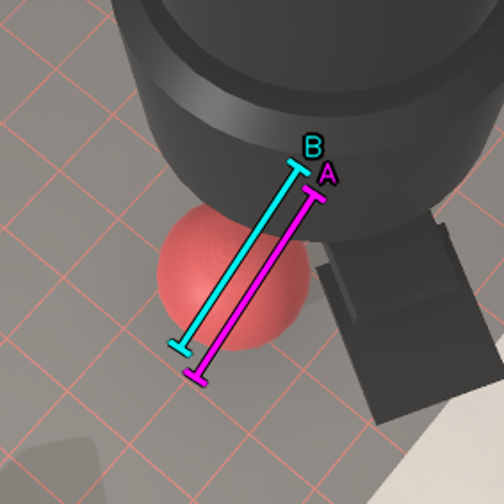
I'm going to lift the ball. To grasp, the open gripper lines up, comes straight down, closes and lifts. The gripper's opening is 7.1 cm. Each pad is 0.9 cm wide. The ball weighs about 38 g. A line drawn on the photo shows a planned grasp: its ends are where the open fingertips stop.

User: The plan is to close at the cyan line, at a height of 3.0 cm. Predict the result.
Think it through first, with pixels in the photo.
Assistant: Open fingertips: (179, 348) and (298, 167)
Way in: clear.
The fingers overlap it by 1.9 cm from their tips.
Width at the pads: 4.7 cm
Once gripped, the pads press on it about 10° from head-on.
Weight: about 38 g
Center of mass: (234, 274), 0.0 cm horizontally from the middle of where it's gripped
The pads can hold that.
Answer: It's held firmly, and lifts cleanly.
